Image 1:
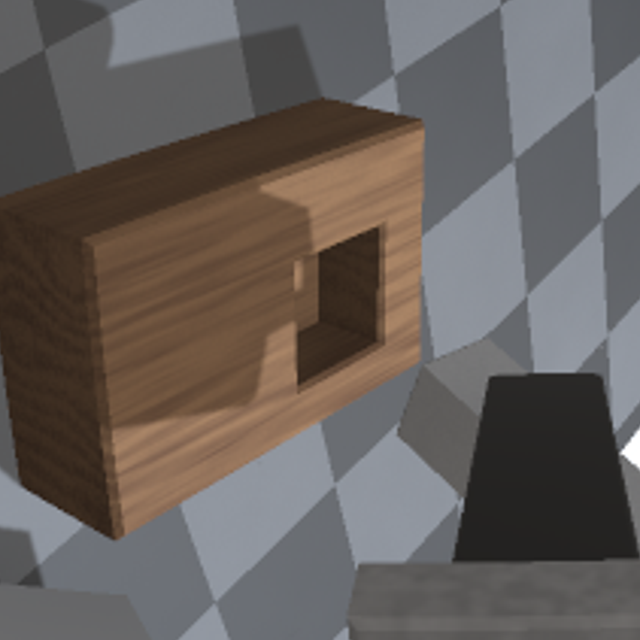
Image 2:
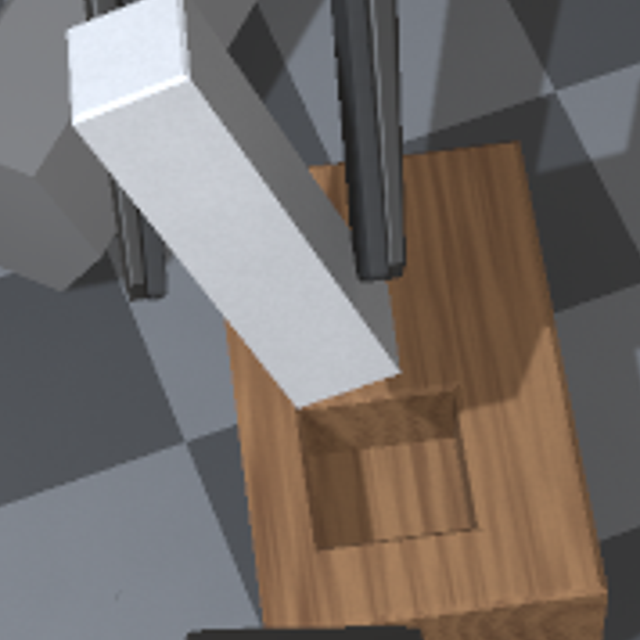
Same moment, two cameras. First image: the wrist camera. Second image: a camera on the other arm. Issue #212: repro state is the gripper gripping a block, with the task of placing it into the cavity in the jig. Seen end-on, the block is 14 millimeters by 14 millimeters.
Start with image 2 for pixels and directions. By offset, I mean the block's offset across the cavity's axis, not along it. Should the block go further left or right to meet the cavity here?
right
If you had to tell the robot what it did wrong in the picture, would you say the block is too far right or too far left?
I'd say it's too far left.
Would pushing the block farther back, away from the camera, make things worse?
Yes
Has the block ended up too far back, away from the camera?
Yes
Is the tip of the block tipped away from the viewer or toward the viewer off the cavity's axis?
toward
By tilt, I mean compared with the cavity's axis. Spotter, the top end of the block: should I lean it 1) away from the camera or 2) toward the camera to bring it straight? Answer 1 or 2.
2
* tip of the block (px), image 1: [439, 383]
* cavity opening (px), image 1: [342, 305]
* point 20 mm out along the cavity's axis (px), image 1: [444, 339]
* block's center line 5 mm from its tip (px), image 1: [462, 404]
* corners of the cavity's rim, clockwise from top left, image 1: [297, 263], [382, 226], [382, 342], [300, 387]
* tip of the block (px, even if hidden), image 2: [344, 348]
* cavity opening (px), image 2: [388, 465]
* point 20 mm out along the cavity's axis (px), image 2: [386, 390]
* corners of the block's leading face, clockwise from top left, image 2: [293, 325], [386, 292], [397, 373], [302, 405]
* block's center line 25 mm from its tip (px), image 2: [260, 235]
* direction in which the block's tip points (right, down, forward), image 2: [0.38, 0.47, 0.80]
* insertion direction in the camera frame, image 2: [0.01, 0.44, 0.90]
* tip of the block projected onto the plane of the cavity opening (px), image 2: [350, 436]
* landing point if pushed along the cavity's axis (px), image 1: [322, 342]
